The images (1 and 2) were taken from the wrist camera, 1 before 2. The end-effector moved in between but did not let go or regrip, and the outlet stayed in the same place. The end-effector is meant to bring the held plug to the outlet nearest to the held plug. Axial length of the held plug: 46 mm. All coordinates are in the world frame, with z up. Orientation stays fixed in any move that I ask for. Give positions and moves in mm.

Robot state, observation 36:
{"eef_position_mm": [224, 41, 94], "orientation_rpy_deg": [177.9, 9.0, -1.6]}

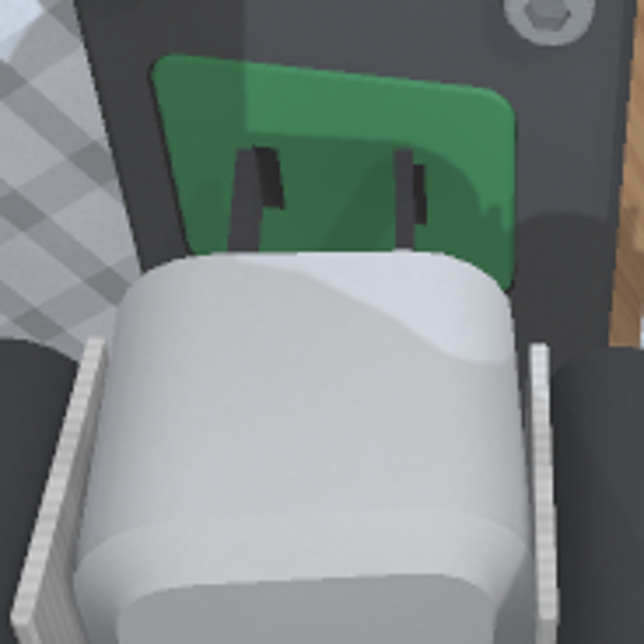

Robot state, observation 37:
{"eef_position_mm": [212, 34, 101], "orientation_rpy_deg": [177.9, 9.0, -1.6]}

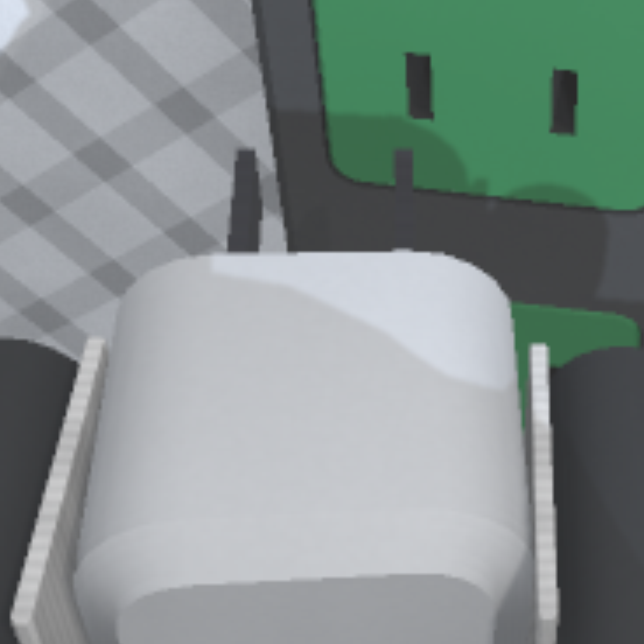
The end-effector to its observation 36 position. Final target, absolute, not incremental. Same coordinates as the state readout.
[224, 41, 94]

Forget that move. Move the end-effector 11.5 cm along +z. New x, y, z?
[212, 34, 216]
